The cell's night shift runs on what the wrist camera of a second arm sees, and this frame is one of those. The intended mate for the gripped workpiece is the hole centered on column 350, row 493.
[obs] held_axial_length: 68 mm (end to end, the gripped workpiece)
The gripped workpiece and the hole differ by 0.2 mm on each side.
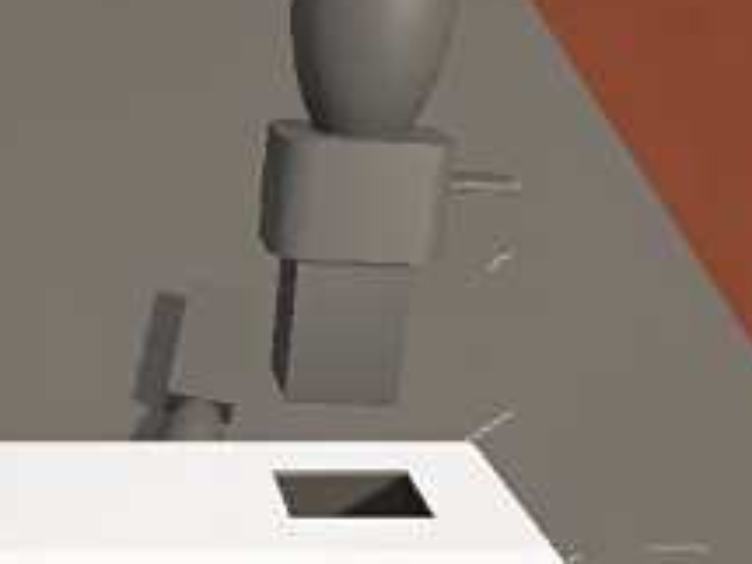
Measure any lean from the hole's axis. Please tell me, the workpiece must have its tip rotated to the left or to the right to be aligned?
To the right.

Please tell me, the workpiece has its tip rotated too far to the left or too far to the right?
Too far to the left.

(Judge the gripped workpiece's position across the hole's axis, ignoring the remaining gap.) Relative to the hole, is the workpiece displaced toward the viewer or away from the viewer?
Away from the viewer

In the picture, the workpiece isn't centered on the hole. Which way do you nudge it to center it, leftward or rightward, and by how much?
Rightward, 2.1 mm
